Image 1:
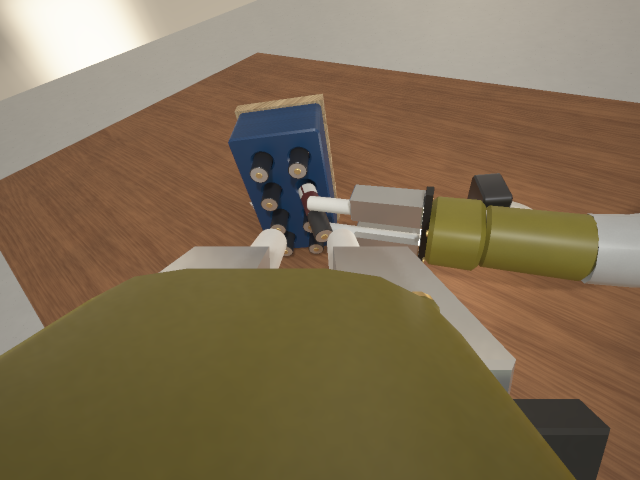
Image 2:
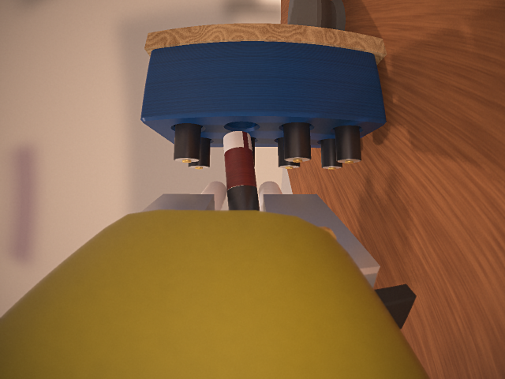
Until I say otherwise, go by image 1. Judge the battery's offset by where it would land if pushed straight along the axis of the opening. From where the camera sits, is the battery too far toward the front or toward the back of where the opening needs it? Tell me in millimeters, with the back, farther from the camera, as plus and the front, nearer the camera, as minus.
-4 mm
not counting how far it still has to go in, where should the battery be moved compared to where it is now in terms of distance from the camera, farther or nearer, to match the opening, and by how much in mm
farther, 4 mm
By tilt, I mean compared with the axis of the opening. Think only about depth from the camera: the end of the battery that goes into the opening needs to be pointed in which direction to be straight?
Away from the camera
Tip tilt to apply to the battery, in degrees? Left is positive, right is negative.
-17.7°
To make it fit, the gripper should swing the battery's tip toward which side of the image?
Right
